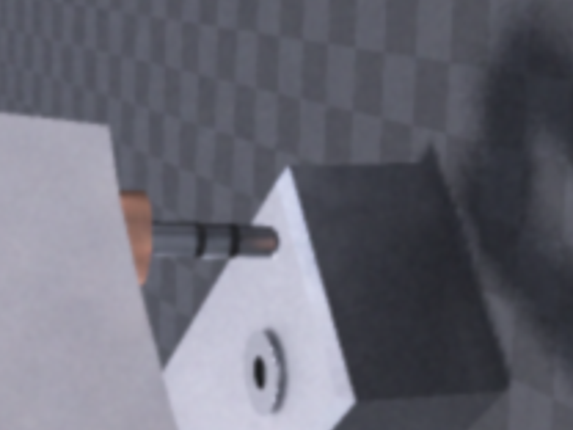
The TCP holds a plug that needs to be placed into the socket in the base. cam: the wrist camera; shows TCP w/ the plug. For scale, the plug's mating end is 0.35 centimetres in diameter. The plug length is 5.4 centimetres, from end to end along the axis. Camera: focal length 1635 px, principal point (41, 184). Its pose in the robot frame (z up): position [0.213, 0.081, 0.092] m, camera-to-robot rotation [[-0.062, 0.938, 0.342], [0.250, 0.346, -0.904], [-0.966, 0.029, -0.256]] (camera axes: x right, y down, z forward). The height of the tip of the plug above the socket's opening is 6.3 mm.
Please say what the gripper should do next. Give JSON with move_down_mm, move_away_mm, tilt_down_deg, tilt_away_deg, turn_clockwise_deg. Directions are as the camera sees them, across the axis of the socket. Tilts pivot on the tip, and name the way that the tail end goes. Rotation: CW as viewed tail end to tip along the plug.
{"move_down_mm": 13.9, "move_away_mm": 21.9, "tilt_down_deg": 5, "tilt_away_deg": -6, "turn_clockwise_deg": 0}
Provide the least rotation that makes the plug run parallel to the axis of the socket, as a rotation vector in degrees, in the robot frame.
[-7, 2, 0]
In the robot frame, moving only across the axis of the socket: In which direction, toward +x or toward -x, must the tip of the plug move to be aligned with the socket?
+x
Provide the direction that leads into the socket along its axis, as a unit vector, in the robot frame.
[0.00, 0.00, -1.00]
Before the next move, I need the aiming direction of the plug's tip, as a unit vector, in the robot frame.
[0.03, 0.13, -0.99]
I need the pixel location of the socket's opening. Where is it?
(260, 372)
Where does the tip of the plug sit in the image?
(275, 242)
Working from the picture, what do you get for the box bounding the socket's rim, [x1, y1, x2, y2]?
[253, 355, 266, 389]
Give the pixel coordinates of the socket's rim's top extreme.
(258, 355)
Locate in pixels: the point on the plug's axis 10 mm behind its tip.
(180, 239)
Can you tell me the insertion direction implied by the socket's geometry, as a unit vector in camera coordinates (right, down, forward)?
[0.97, -0.03, 0.26]
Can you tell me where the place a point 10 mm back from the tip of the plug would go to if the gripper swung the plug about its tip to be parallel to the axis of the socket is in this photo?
(183, 246)
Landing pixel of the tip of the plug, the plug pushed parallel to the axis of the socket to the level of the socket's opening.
(332, 240)
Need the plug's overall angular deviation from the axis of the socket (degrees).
7 deg
